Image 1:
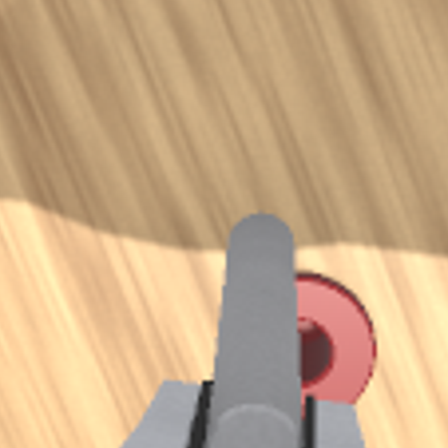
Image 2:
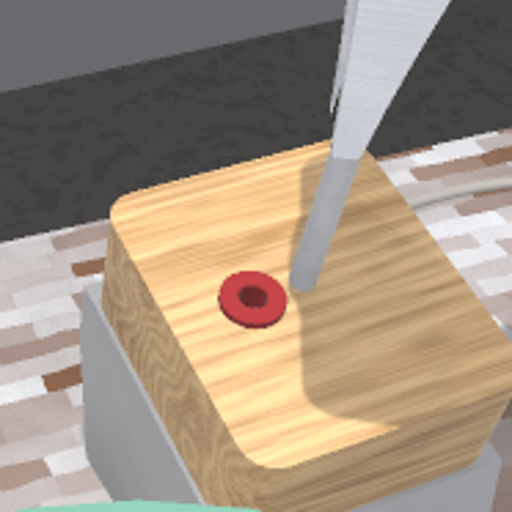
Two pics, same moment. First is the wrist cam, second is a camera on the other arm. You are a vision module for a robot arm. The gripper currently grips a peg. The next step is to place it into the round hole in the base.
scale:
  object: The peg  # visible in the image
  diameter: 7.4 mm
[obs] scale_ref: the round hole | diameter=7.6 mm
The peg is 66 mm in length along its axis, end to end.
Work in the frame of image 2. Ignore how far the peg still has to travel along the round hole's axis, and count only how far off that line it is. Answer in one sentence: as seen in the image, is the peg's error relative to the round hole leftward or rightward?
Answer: Its error is rightward.
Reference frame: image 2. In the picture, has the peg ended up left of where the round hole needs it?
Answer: No
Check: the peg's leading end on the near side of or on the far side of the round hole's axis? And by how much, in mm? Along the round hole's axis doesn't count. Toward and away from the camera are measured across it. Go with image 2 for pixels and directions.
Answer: 8 mm to the far side
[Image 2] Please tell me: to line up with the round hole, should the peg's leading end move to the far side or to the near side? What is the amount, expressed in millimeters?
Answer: 8 mm to the near side
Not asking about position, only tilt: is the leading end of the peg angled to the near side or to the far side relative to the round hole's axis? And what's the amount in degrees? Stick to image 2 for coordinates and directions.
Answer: 1.5 degrees to the far side
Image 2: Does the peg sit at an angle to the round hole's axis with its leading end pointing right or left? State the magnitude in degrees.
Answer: 1.6 degrees left
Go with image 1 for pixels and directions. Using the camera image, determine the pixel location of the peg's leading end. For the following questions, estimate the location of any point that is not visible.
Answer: [261, 244]
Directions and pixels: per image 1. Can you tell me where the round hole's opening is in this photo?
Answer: [297, 353]
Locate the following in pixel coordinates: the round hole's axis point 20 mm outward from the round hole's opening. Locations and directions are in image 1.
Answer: [293, 414]
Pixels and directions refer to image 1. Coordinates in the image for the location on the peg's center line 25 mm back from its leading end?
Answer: [258, 305]
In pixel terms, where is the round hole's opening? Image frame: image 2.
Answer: [253, 295]
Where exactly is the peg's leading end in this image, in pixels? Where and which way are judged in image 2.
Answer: [301, 281]
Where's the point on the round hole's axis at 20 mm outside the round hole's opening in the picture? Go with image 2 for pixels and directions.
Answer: [266, 245]
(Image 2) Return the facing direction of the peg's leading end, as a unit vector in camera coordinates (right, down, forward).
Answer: [-0.11, 0.59, 0.80]
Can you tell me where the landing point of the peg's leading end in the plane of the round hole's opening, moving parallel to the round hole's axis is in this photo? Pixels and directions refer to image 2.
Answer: [300, 284]
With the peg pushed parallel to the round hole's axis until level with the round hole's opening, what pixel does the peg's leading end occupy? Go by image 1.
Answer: [261, 241]
